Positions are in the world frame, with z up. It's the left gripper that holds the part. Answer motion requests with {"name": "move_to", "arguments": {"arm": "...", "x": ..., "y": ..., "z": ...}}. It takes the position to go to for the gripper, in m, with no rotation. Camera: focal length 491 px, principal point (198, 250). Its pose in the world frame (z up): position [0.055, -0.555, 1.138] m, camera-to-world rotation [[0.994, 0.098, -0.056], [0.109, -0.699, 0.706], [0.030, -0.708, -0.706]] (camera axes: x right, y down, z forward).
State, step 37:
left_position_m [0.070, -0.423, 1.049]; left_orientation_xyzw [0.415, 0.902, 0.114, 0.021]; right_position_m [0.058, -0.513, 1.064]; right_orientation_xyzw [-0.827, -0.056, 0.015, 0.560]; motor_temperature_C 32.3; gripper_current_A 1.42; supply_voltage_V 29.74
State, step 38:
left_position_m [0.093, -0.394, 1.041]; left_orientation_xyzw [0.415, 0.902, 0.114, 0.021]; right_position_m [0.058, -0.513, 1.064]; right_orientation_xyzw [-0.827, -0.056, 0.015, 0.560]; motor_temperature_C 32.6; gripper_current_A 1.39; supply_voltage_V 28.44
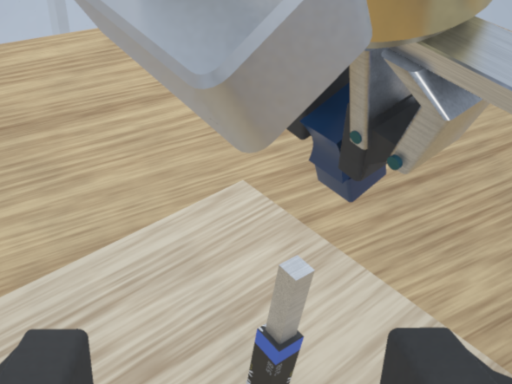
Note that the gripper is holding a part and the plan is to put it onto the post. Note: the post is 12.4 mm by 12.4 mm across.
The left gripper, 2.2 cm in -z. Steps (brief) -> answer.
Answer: Now at [0.093, -0.394, 1.041]
Move by [0.000, 0.000, -0.022]
x: 0.093 + 0.000 = 0.093
y: -0.394 + 0.000 = -0.394
z: 1.041 - 0.022 = 1.019
So: {"name": "move_to", "arguments": {"arm": "left", "x": 0.093, "y": -0.394, "z": 1.019}}

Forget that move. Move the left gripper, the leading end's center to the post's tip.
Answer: {"name": "move_to", "arguments": {"arm": "left", "x": 0.081, "y": -0.391, "z": 0.982}}
